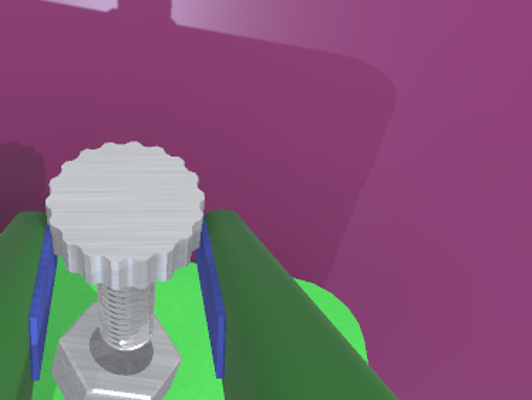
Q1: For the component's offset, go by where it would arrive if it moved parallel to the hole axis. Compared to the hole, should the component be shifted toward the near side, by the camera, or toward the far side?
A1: Toward the near side, 2.1 mm.
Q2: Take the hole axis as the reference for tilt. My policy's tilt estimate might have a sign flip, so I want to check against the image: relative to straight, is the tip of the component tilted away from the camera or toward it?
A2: The tip is tilted away from the camera.
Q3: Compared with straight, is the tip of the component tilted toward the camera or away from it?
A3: The tip is tilted 6° away from the camera.
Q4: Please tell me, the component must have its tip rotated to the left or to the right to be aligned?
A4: To the left.
